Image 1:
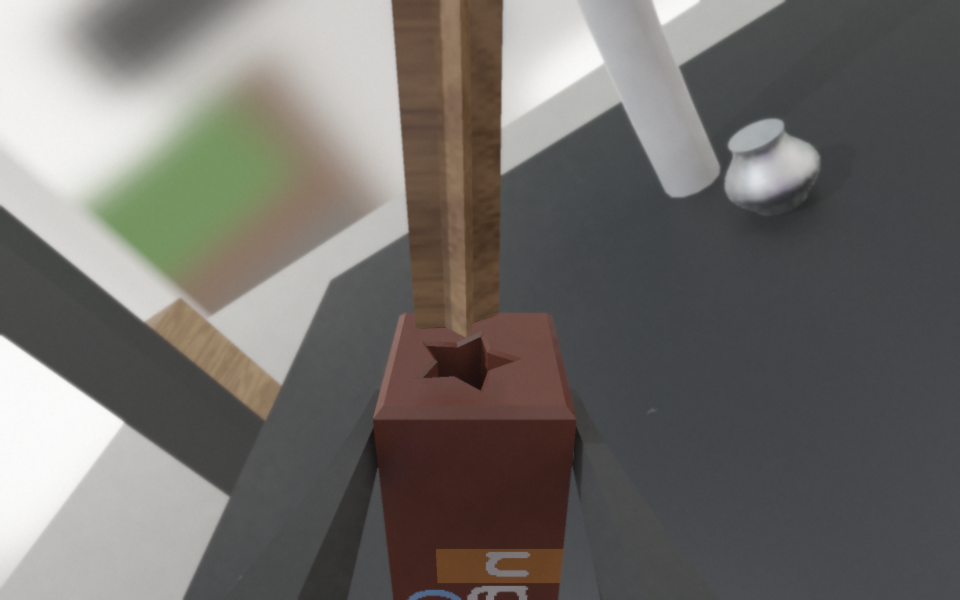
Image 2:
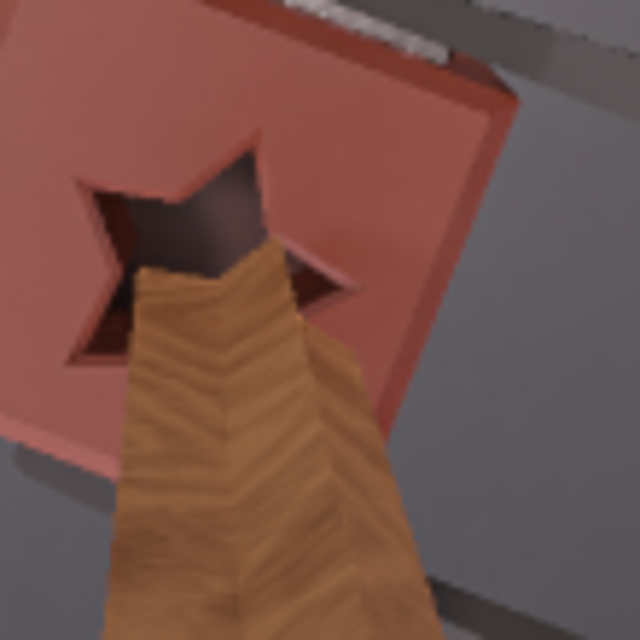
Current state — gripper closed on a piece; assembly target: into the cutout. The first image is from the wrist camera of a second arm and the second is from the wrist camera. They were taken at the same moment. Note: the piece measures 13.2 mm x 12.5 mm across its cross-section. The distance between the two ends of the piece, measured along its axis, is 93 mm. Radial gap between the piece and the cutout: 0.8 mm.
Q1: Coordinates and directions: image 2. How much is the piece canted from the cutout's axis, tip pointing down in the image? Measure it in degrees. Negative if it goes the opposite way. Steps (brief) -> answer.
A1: Tip at (232, 343)
50 mm back along its center line: (251, 544)
If it were straight, that would be at (203, 520)
The difference has a component of 24.3 px down in the image
At about 24.07 px/mm, that's 24.3 / 24.07 = 1.0 mm
Its rear end leans asin(1.0 / 50) = 1° that way, so its tip points up in the image
Answer: -1
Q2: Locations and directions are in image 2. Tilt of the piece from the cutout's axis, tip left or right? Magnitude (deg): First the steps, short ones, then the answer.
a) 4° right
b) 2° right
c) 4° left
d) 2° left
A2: Tip at (232, 343)
50 mm back along its center line: (251, 544)
If it were straight, that would be at (203, 520)
The difference has a component of 47.6 px right
At about 24.31 px/mm, that's 47.6 / 24.31 = 2.0 mm
Its rear end leans asin(2.0 / 50) = 2° that way, so its tip points left
Answer: d
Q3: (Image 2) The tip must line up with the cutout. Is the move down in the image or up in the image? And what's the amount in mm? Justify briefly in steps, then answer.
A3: Tip at (232, 343), cutout at (200, 279)
Gap along the axis ≈ 9.7 mm
Pushed straight in, it lands at (236, 320)
Its miss has a component of 40.4 px down in the image
Scale that way ≈ 16.72 px/mm
Offset = 40.4 / 16.72 = 2.4 mm
Answer: up, 2.4 mm
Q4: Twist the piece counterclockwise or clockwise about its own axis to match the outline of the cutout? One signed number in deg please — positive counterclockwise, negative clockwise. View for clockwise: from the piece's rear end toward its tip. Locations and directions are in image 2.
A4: 1
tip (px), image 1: (454, 317)
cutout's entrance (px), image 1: (465, 358)
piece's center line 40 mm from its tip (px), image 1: (445, 34)
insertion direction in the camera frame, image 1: [0.00, 0.89, 0.46]
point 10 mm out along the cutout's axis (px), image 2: (194, 302)
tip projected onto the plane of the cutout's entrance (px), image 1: (455, 368)
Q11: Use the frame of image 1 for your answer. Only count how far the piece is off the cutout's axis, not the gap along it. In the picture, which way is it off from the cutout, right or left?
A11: left
